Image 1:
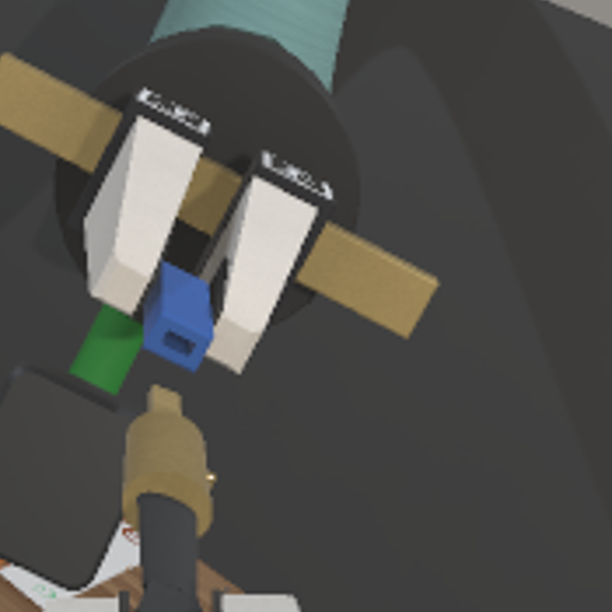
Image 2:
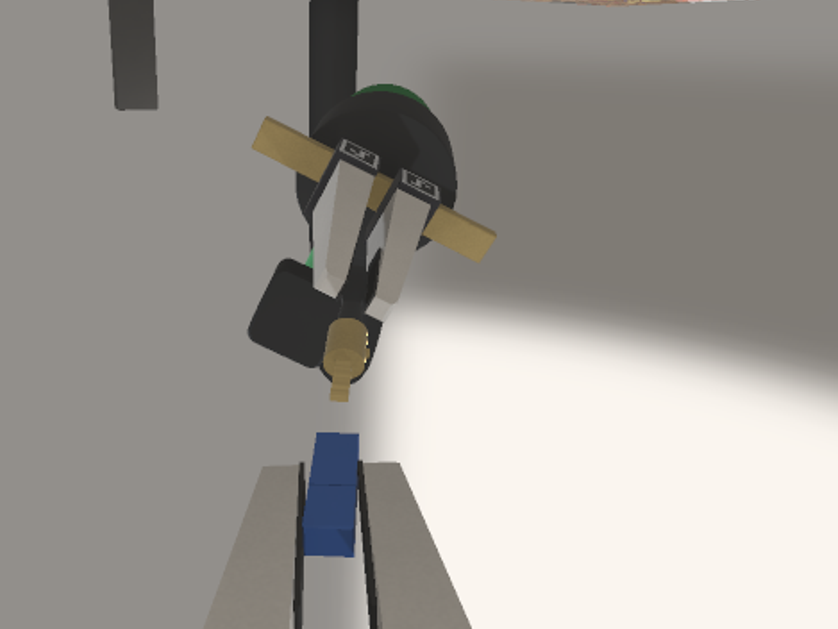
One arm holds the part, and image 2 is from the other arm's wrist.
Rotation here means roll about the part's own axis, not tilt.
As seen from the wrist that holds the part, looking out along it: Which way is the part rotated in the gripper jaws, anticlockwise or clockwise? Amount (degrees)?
Clockwise, 24.4 degrees
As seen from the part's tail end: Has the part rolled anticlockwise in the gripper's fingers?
No
